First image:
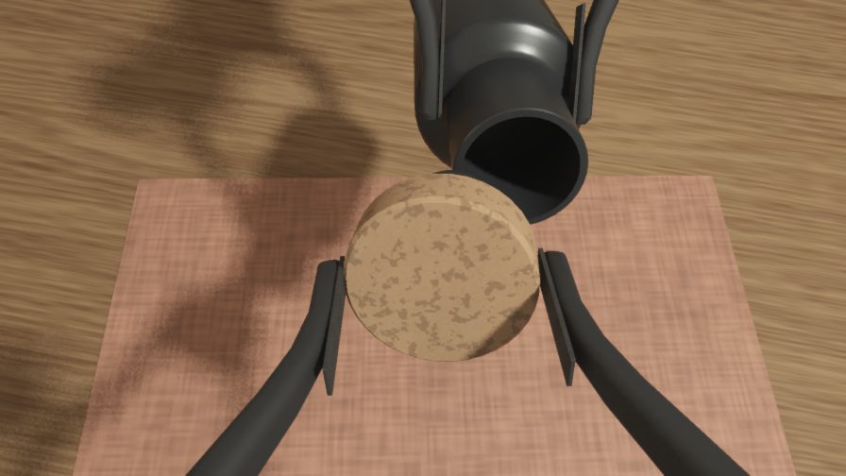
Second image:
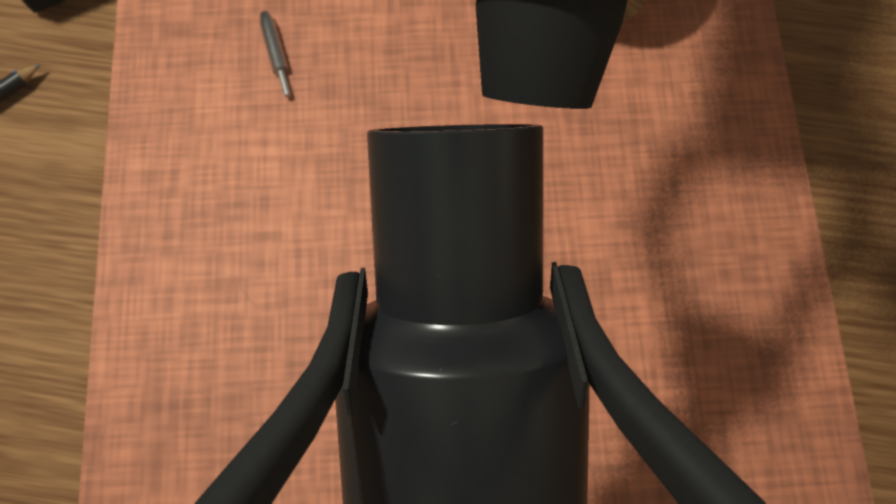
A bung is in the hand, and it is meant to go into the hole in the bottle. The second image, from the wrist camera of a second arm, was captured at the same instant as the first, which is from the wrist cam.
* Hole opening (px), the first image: (520, 171)
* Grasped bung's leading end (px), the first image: (450, 211)
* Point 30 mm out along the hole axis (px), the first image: (538, 234)
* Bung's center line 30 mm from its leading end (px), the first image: (442, 268)
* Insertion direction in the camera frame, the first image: [-0.02, -0.58, 0.81]
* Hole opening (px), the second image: (454, 127)
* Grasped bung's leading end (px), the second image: (536, 101)
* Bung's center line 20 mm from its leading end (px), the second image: (549, 7)
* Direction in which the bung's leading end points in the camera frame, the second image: [-0.10, 0.94, 0.31]
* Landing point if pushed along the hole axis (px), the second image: (536, 123)
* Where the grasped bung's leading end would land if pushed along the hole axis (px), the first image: (449, 201)

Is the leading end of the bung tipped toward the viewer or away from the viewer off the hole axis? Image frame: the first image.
Away

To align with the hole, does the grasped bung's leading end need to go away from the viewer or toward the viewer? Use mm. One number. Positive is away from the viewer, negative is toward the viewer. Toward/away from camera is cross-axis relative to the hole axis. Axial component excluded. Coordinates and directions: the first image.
-5.3

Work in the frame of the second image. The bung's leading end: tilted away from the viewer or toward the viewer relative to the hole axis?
Away
